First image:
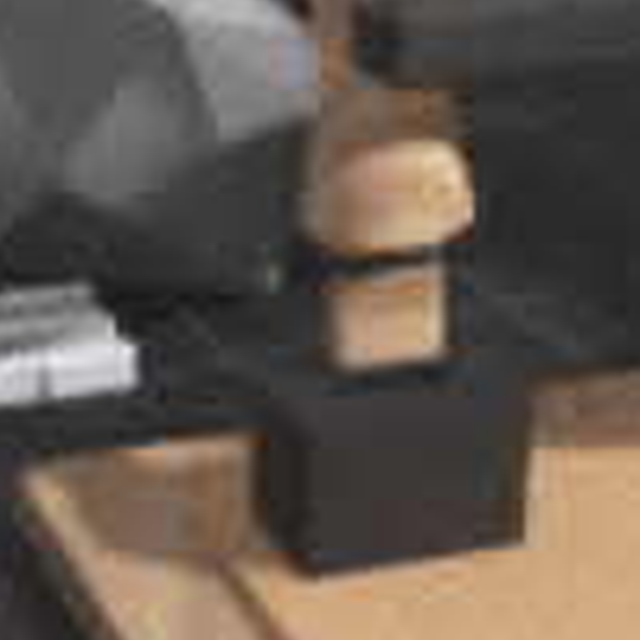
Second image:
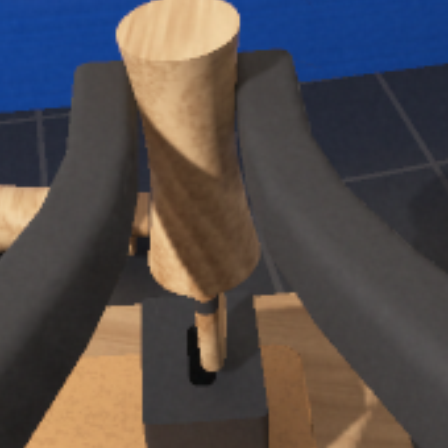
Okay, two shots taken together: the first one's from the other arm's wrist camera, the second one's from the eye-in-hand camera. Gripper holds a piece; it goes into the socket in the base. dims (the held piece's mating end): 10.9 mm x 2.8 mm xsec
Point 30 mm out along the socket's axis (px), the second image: (186, 166)
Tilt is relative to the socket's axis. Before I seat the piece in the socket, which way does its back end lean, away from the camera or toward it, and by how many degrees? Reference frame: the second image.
Away from the camera, by 3 degrees.
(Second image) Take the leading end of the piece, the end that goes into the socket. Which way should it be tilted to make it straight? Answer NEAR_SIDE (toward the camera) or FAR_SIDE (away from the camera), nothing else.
FAR_SIDE
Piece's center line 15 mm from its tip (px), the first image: (385, 212)
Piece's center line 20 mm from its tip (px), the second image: (200, 217)
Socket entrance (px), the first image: (391, 381)
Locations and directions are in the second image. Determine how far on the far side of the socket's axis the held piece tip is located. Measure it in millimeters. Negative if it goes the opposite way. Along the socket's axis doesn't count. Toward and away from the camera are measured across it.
0
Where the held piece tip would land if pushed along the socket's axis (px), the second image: (215, 354)
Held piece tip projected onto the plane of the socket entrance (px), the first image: (385, 373)
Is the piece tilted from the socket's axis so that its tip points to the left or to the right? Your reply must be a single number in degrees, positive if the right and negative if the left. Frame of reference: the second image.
2
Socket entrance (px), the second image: (201, 354)
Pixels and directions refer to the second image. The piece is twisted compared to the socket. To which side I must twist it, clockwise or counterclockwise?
Counterclockwise
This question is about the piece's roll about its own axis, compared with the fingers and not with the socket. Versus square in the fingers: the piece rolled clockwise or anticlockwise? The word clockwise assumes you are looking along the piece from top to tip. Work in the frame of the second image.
Clockwise
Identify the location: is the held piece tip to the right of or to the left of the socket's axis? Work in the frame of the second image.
Right
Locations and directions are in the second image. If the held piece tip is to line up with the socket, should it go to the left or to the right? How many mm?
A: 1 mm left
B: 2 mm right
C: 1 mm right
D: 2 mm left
D
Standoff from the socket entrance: 2 mm
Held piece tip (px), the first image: (386, 355)
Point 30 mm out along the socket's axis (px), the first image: (403, 81)
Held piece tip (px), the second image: (215, 343)
